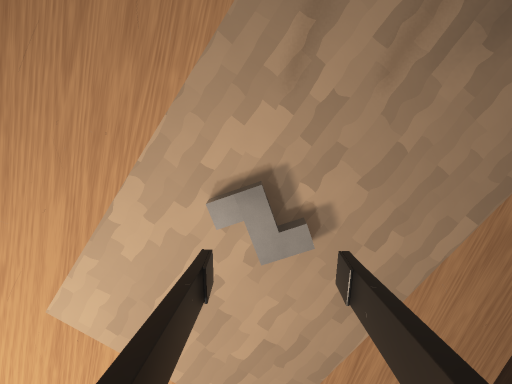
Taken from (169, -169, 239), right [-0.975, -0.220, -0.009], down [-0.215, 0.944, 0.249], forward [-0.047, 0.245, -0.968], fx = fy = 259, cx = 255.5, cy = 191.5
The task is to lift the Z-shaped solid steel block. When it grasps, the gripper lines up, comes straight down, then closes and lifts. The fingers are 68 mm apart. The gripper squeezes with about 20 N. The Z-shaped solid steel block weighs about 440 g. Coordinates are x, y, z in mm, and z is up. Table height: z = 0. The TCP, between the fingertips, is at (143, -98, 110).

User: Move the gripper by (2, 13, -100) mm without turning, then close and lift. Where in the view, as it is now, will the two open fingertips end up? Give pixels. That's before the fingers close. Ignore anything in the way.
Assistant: (226, 221) and (299, 222)

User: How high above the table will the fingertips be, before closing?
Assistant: 10 mm

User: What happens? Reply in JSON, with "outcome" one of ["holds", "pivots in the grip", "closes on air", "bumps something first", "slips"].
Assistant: {"outcome": "bumps something first"}

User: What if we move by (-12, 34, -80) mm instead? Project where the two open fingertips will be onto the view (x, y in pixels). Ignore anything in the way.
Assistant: (235, 254) and (312, 255)

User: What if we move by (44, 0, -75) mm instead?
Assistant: (176, 207) and (258, 208)

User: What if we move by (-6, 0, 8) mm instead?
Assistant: (222, 275) and (352, 277)

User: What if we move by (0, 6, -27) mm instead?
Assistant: (218, 251) and (321, 253)

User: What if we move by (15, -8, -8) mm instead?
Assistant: (192, 241) and (312, 242)

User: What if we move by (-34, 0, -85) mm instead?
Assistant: (267, 222) and (345, 223)

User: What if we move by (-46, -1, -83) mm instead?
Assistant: (281, 225) and (359, 226)
